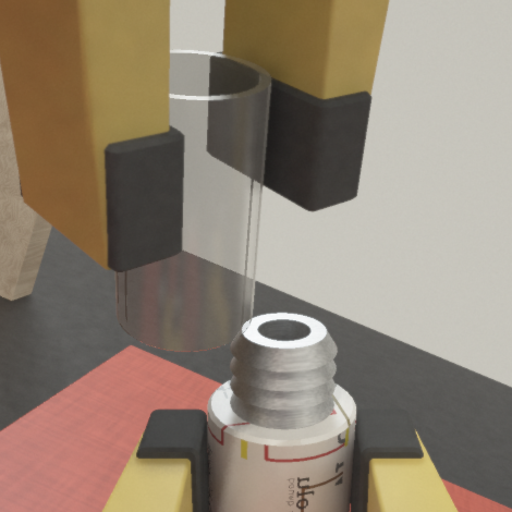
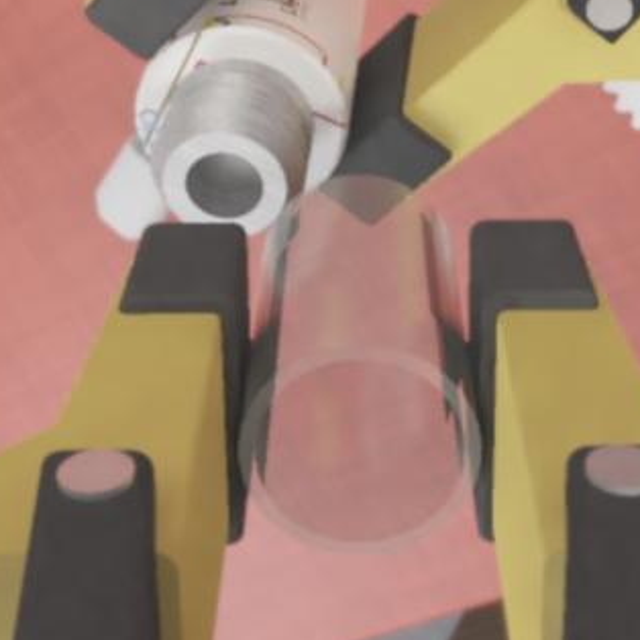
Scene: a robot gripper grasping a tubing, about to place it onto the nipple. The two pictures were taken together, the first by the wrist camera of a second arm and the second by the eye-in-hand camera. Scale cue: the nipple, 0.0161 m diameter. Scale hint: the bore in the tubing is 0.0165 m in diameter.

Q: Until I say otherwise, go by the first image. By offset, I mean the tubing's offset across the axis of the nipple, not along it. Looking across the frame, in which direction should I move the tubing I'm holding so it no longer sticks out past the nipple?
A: To the right.
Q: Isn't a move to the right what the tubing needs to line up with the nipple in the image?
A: Yes
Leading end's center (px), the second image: (358, 261)
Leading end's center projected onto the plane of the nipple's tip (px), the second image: (361, 236)
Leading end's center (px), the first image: (185, 313)
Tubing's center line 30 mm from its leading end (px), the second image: (359, 426)
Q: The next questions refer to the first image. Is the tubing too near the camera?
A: Yes
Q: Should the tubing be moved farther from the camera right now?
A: Yes
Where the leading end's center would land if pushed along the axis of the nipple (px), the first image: (185, 341)
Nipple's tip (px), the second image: (224, 186)
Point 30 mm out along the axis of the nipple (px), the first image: (290, 125)
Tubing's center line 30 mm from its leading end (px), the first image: (190, 104)
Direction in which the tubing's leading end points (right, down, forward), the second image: [-0.01, -0.32, 0.95]
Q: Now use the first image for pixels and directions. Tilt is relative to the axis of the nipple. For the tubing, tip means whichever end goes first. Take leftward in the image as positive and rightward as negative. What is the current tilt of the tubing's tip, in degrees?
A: 3°
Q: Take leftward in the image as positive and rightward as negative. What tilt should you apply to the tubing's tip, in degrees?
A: -3°
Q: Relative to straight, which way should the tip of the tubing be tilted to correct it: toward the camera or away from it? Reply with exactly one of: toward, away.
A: toward
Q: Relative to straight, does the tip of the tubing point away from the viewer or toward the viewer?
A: away
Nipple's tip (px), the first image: (284, 329)
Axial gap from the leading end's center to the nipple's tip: 4.4 mm
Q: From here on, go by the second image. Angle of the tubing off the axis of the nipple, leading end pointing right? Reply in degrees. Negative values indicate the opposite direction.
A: -2
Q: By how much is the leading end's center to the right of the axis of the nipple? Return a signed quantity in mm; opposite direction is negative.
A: +14.6
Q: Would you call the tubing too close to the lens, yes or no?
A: No
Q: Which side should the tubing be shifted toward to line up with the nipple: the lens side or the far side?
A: the lens side
